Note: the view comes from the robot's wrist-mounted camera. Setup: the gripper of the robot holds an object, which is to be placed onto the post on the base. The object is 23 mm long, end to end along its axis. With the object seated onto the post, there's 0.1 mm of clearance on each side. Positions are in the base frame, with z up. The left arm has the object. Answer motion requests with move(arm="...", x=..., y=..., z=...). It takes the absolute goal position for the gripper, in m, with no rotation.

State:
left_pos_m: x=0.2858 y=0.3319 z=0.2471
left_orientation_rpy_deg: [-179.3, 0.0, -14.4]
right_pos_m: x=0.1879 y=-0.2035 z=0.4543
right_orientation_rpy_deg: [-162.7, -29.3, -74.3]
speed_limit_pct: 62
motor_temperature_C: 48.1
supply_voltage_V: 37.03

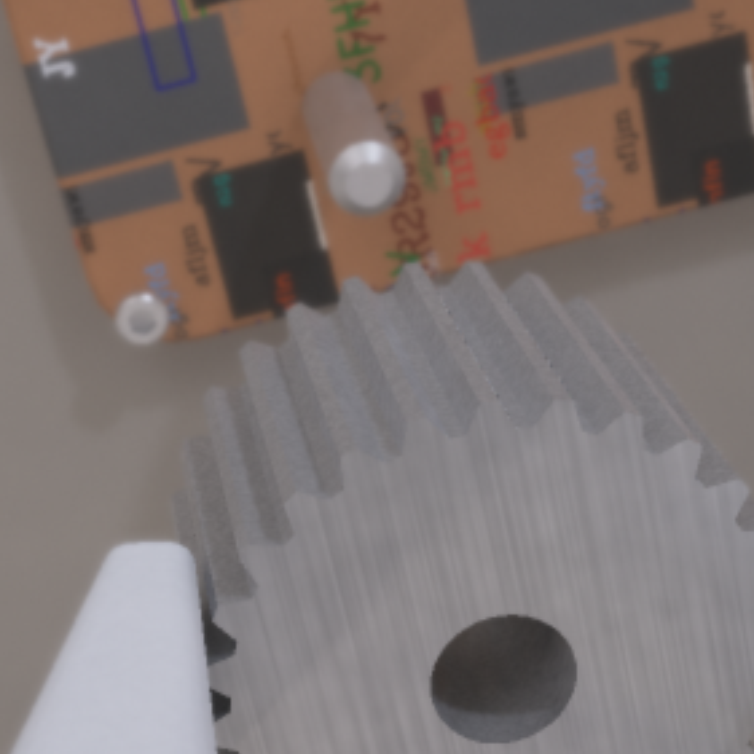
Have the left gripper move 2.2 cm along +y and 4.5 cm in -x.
move(arm="left", x=0.2408, y=0.3539, z=0.2471)
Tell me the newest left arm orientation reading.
[-179.3, 0.0, -14.4]
